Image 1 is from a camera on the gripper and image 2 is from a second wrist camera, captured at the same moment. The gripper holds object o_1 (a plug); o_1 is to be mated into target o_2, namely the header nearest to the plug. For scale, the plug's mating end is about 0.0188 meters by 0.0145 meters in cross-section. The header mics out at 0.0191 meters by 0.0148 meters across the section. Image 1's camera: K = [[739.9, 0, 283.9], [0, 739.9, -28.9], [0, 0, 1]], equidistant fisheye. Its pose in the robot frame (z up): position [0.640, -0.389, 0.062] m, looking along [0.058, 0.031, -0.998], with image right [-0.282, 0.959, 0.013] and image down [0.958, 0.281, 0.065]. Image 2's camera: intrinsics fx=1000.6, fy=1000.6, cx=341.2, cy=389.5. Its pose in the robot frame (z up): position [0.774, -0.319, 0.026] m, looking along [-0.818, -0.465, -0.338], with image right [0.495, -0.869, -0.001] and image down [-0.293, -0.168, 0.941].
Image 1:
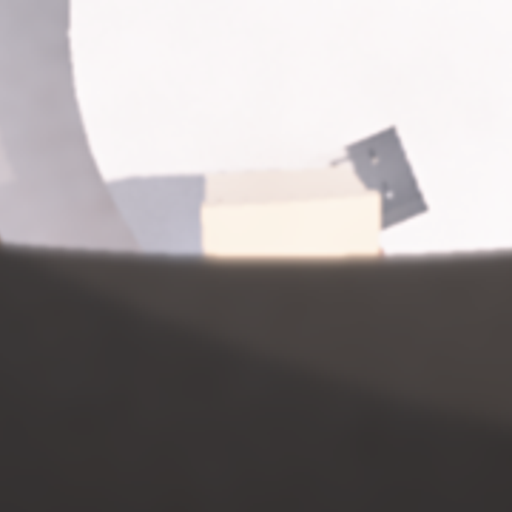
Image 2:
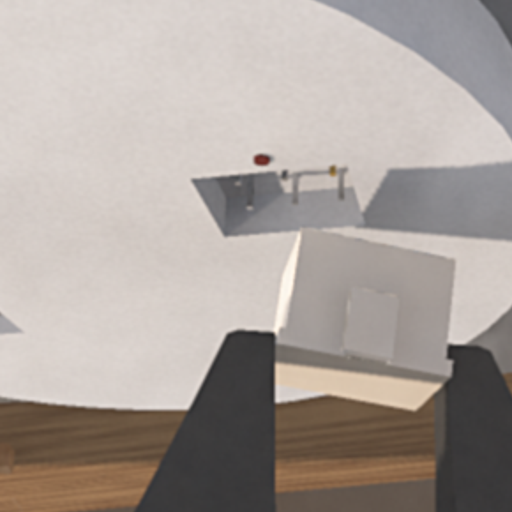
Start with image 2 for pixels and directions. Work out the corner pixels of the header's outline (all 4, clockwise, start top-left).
(189, 178), (346, 164), (365, 225), (224, 237)

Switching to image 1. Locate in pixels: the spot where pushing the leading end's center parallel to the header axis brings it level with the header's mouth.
(277, 199)

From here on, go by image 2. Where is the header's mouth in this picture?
(281, 203)

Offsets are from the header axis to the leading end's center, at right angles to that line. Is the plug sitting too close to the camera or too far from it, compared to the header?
Too far

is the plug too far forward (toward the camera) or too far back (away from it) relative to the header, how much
too far back, 1.6 mm

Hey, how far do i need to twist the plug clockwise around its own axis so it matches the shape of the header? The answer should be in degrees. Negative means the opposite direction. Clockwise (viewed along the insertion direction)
-21.7

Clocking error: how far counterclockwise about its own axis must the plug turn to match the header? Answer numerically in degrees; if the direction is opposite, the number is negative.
21.7

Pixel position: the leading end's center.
(366, 265)

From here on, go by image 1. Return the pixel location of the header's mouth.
(352, 194)

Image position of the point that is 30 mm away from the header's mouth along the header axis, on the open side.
(380, 292)

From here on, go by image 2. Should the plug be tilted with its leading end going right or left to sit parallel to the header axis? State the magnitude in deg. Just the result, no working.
7.3° left

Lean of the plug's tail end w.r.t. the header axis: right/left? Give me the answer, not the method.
left

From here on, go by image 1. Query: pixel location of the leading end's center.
(278, 220)

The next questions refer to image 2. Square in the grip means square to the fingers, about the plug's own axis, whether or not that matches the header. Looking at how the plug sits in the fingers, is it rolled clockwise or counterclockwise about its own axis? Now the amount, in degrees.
1.3° counterclockwise

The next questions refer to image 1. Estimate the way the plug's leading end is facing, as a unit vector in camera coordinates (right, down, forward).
[-0.13, 0.00, 0.99]

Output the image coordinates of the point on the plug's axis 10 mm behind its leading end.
(288, 247)

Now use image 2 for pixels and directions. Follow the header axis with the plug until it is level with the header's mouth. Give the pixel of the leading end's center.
(365, 210)

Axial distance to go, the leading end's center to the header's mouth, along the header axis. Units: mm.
7.8 mm

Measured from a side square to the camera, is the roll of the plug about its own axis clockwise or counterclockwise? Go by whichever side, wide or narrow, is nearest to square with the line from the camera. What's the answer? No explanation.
clockwise

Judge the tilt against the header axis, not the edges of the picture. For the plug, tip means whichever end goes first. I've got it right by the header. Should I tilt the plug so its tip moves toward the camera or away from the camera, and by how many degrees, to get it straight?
Tip away from the camera, 1.9°

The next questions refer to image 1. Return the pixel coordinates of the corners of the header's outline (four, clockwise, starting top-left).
(271, 175), (395, 124), (430, 210), (310, 260)

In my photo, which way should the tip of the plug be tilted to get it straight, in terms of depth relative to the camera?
Toward the camera

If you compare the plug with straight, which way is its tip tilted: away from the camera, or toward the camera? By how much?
Away from the camera, 2.4 degrees
